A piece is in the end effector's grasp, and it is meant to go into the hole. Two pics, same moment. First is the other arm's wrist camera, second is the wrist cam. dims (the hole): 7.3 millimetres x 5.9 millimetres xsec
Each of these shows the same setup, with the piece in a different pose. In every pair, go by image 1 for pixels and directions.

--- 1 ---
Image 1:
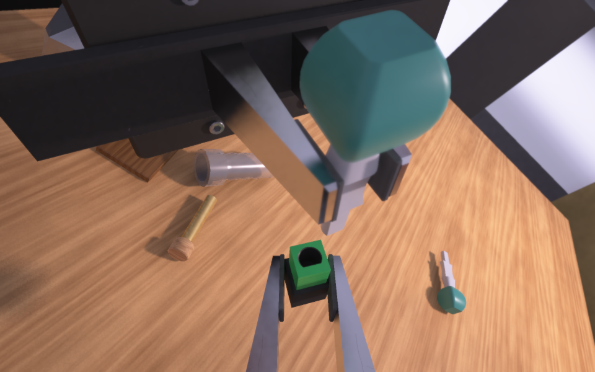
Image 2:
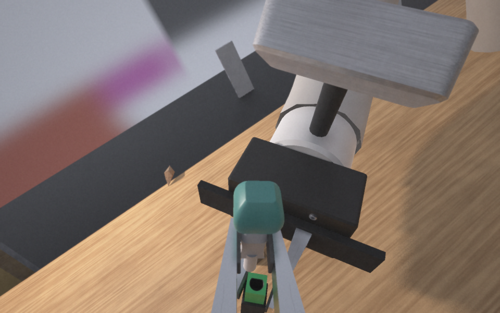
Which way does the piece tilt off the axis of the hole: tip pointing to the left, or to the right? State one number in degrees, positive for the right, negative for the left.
+1
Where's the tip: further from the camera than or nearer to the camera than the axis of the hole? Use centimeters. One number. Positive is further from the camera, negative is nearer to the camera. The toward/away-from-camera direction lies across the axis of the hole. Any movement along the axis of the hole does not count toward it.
+0.26
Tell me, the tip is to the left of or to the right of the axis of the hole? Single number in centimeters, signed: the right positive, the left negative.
+0.40
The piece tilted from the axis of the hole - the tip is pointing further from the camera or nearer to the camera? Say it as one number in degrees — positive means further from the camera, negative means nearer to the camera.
+1
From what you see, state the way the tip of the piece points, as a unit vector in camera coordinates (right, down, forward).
[-0.04, 0.55, 0.83]

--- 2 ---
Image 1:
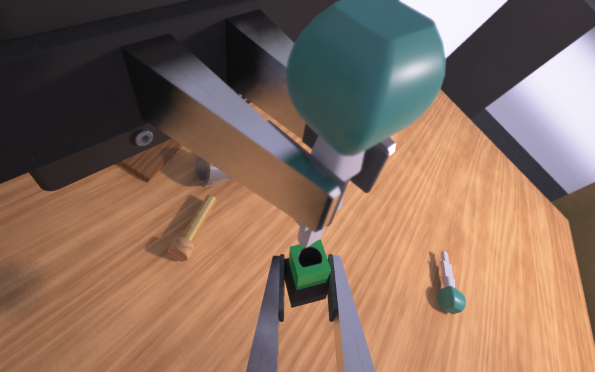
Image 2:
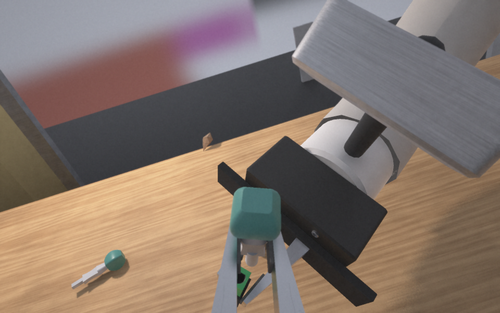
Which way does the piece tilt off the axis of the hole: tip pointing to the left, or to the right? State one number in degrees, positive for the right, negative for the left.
-4
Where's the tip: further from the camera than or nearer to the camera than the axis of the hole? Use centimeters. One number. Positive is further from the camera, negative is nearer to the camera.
-0.38
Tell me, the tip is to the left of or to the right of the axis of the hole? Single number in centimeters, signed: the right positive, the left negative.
-0.14
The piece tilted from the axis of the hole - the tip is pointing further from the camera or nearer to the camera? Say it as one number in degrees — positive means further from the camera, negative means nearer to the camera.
-5
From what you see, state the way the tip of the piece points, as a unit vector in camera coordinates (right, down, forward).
[-0.14, 0.62, 0.77]

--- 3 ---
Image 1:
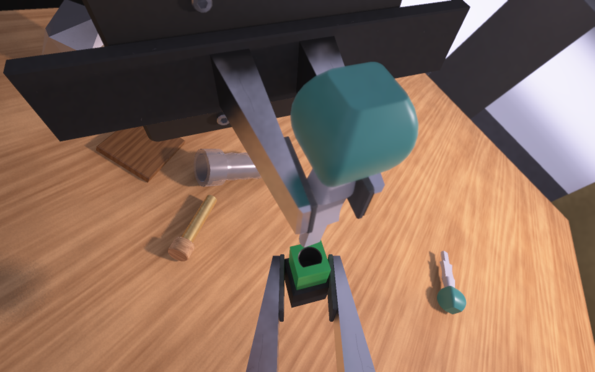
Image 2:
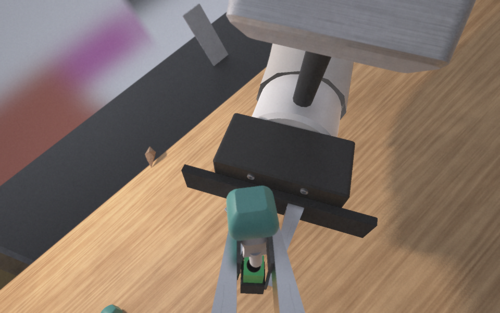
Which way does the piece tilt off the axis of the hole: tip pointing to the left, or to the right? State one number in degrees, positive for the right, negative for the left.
-4
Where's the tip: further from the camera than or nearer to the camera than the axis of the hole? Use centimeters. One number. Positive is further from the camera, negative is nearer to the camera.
+0.12
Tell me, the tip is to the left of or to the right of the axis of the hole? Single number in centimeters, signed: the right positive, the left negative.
-0.14
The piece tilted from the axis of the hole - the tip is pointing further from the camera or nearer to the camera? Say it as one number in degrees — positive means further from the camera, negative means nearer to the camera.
-1
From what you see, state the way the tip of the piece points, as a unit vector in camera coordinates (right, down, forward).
[-0.13, 0.56, 0.82]
